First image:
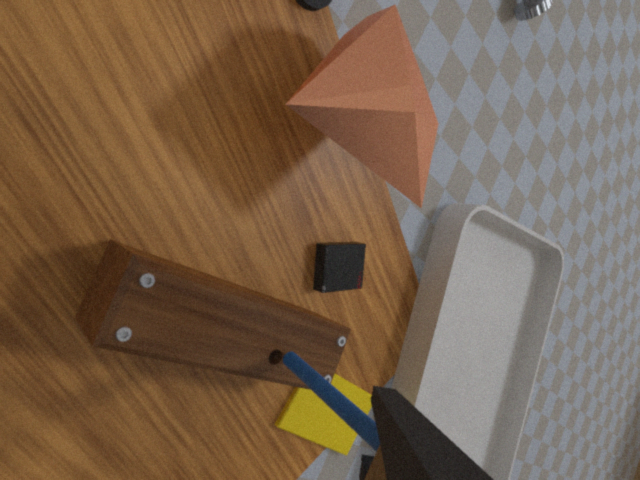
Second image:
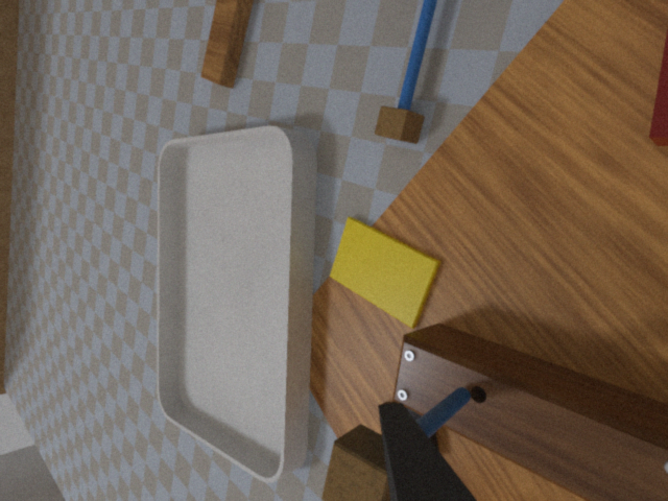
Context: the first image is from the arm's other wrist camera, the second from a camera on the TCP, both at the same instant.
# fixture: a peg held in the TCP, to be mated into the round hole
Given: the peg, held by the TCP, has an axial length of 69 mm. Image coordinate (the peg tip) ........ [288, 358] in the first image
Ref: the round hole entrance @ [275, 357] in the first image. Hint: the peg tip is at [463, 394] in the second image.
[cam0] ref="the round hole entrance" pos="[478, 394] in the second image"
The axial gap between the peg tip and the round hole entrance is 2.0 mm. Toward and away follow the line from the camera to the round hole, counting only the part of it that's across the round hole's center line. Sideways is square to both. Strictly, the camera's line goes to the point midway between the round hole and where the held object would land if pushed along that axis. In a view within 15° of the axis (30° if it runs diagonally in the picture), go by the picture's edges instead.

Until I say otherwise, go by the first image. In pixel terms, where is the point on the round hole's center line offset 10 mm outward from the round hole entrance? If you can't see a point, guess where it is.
[291, 368]
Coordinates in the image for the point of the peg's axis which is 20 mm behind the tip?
[317, 383]
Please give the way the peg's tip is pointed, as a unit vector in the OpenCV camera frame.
[-0.49, -0.16, 0.86]
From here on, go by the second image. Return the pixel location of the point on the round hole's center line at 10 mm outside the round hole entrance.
[464, 403]
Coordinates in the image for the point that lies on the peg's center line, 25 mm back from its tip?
[434, 418]
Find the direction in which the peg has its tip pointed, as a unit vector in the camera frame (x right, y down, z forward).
[0.56, 0.00, 0.83]
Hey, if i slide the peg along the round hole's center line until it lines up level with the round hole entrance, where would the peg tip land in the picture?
[465, 393]
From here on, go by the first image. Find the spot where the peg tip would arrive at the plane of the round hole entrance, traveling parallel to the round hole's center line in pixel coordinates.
[285, 356]
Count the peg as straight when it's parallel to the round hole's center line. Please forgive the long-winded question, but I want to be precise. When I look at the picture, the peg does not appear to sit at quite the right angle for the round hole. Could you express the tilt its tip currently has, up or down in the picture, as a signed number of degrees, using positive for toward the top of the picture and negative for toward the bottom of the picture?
+5°
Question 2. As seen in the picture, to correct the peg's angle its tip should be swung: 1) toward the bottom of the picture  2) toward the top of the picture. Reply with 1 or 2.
1
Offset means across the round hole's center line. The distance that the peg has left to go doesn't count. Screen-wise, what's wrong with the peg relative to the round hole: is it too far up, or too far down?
It's too far up on the screen.
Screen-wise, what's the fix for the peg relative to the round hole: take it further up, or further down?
Take it further down on the screen.
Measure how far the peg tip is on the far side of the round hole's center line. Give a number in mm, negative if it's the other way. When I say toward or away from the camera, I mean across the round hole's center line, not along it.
4
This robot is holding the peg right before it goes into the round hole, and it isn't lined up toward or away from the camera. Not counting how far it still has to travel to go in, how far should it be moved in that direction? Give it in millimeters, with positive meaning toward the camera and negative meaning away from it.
+4 mm
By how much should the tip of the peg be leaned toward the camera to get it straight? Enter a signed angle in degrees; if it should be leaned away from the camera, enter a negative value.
6°
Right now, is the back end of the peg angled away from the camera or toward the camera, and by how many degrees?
Toward the camera, 6 degrees
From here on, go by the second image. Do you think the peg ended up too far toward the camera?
No
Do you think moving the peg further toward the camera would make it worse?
No
